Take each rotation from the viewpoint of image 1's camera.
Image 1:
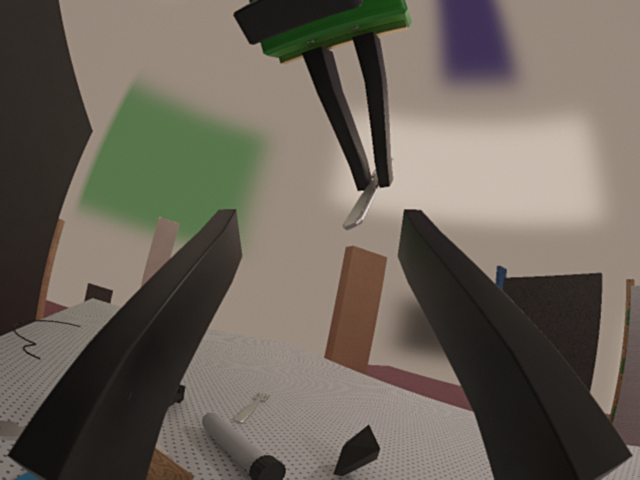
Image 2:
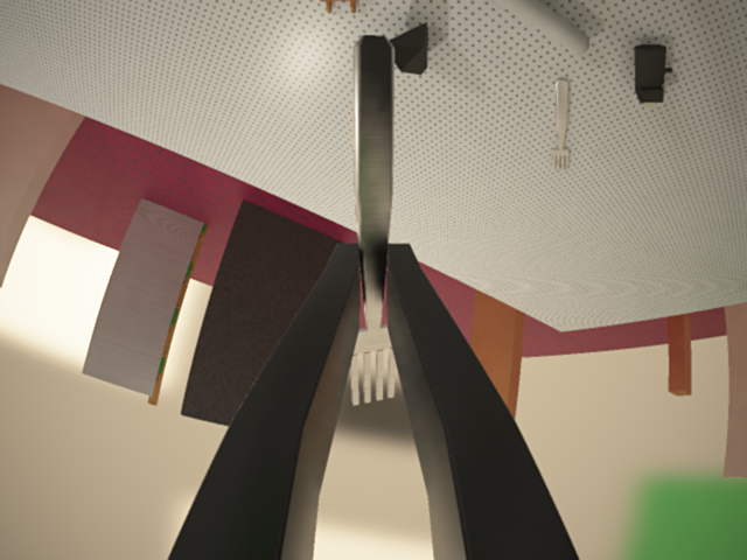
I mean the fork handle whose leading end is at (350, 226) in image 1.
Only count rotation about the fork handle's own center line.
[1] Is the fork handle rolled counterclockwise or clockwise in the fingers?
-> Counterclockwise
